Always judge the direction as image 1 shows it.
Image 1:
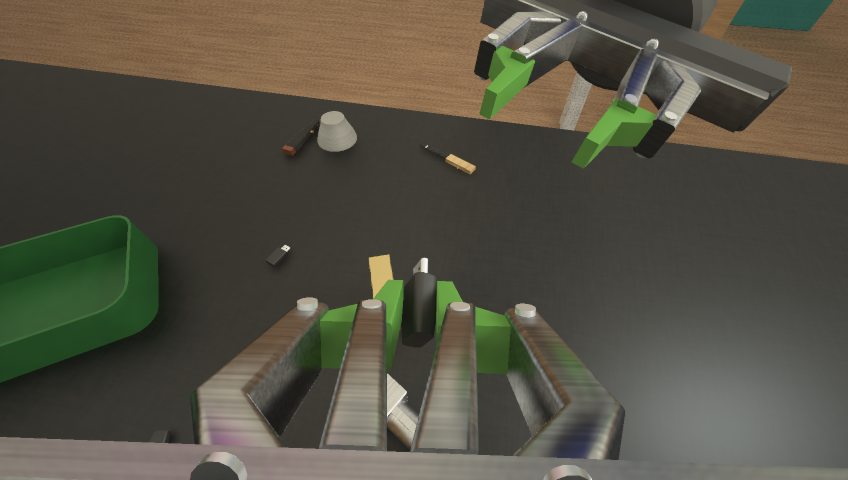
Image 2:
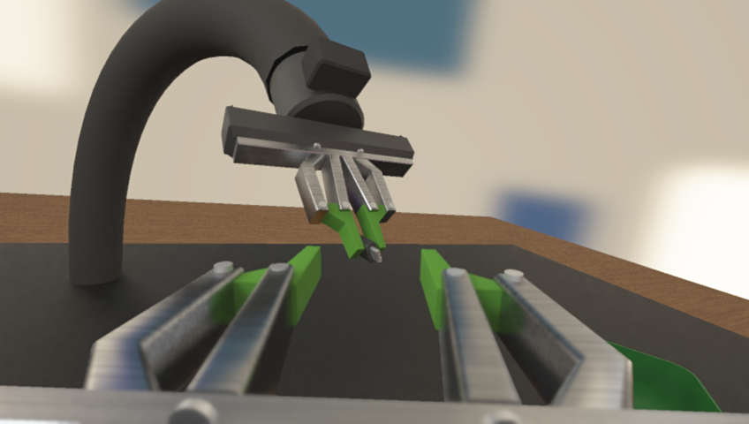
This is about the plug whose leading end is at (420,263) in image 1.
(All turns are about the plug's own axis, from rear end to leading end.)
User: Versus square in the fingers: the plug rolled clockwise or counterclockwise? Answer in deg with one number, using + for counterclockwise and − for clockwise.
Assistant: -24
